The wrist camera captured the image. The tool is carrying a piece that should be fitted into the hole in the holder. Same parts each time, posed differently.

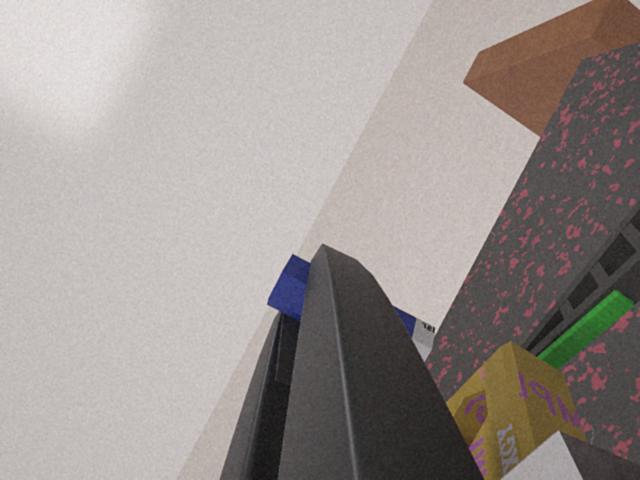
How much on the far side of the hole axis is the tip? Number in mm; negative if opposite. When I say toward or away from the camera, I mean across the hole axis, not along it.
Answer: 13.9
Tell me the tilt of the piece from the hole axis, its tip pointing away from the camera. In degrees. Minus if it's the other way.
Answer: -3
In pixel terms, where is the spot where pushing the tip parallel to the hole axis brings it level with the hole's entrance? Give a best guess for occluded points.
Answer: (460, 376)
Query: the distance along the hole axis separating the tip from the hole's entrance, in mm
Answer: 11.4 mm

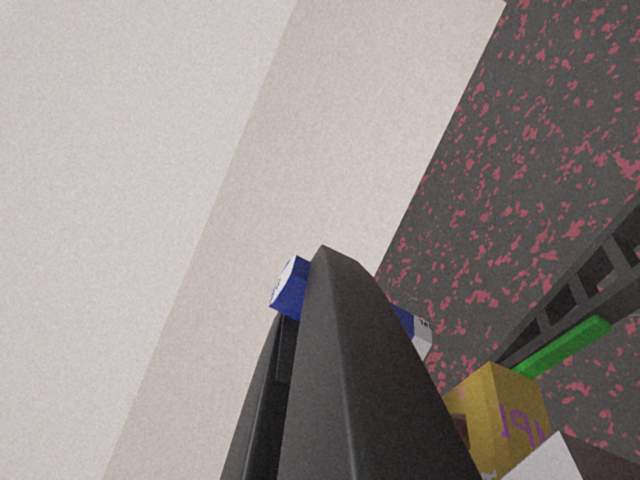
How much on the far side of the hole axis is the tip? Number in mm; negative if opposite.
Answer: 15.6
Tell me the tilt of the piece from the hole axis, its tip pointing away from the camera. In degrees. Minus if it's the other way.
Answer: -3
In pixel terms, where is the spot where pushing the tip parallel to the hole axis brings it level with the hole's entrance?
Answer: (437, 357)
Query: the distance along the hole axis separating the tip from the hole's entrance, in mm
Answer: 6.6 mm

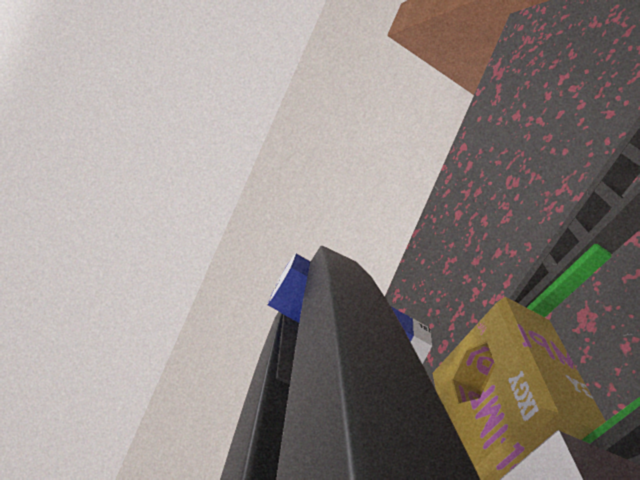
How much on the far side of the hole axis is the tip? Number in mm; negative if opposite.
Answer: 9.3
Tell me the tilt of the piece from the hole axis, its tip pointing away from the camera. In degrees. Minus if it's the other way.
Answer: -4
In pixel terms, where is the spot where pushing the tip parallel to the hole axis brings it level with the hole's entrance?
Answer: (451, 370)
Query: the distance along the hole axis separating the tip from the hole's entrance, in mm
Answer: 10.6 mm

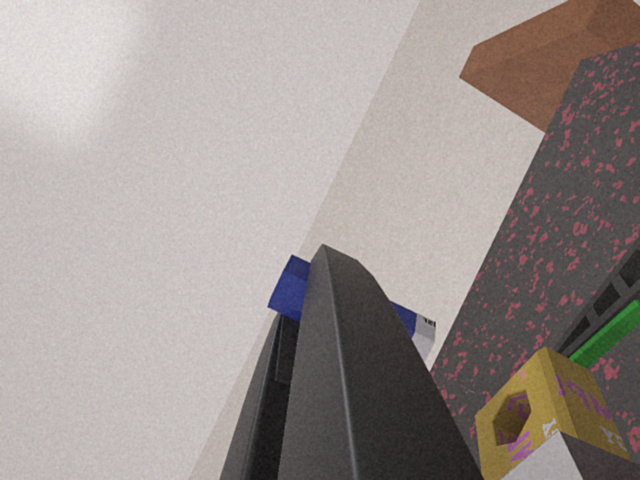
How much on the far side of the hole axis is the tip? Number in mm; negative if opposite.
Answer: -2.0
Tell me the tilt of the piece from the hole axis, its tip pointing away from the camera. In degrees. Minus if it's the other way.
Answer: -2
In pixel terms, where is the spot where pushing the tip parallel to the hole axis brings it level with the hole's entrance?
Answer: (522, 403)
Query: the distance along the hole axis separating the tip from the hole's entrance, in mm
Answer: 28.5 mm

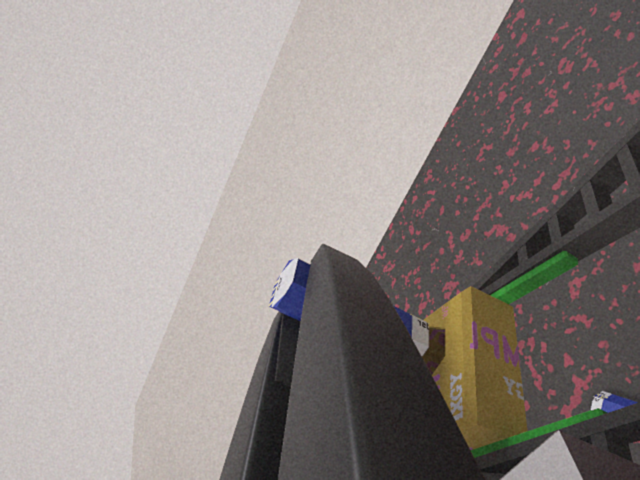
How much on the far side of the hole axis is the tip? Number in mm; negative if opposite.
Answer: 0.3
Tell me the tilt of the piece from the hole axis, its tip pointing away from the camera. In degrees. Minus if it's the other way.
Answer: 3
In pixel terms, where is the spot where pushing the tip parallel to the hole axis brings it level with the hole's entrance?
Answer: (428, 351)
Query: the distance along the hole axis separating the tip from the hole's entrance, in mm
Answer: 4.8 mm

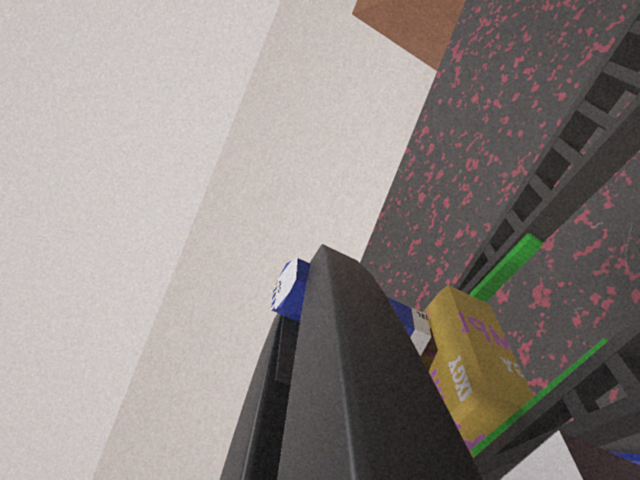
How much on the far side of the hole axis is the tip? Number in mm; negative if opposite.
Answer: 4.5
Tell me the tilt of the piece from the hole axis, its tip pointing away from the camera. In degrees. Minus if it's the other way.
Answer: 4
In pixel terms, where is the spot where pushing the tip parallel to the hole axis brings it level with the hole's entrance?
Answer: (416, 339)
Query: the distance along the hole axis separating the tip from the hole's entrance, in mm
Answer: 0.6 mm

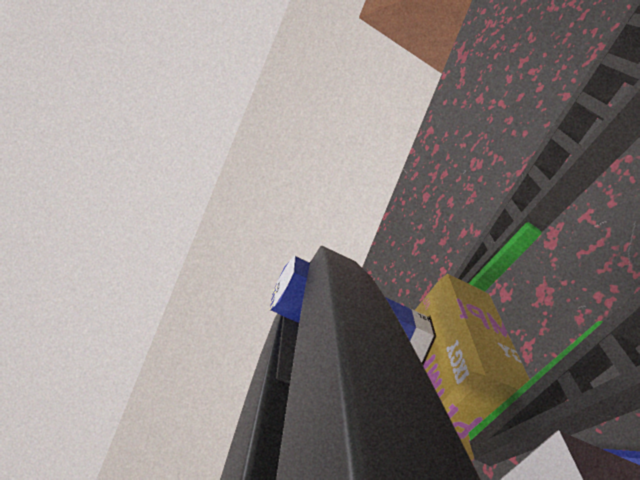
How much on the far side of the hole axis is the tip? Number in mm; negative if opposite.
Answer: 0.3
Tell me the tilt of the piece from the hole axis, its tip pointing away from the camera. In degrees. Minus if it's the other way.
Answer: 0
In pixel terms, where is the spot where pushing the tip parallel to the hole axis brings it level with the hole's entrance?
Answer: (417, 342)
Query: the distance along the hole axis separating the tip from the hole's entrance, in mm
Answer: 0.1 mm

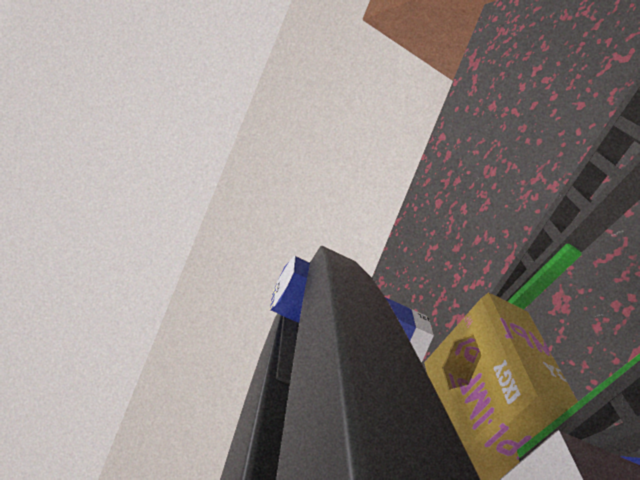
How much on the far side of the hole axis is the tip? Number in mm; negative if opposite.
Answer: 0.0
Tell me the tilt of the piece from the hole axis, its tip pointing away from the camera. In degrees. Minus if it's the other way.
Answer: 0
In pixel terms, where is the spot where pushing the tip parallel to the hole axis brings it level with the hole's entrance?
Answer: (460, 361)
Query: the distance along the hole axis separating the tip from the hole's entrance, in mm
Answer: 14.1 mm
